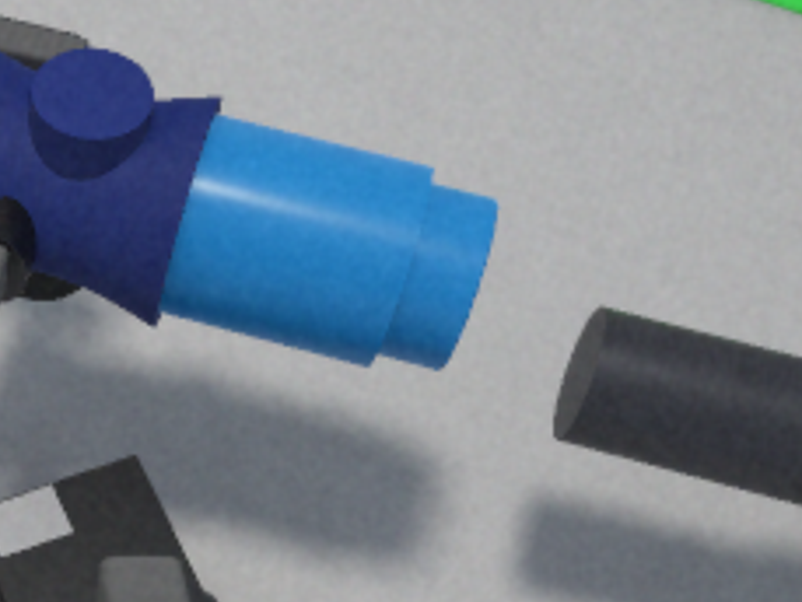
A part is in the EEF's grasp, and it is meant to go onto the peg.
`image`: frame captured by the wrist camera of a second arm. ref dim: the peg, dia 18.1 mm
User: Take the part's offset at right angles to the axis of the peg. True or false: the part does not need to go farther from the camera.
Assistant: False

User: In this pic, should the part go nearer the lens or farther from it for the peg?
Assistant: Farther

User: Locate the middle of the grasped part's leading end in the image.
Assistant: x=467, y=286

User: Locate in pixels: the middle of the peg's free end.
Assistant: x=578, y=373

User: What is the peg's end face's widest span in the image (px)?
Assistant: 141

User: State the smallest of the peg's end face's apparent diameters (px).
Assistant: 28

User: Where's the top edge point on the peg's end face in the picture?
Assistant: x=601, y=306

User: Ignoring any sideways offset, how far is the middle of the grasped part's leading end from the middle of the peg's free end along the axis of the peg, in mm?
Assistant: 18.0 mm

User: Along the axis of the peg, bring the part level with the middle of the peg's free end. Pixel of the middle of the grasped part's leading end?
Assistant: x=614, y=323

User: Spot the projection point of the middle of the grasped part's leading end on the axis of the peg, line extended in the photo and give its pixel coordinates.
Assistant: x=440, y=337
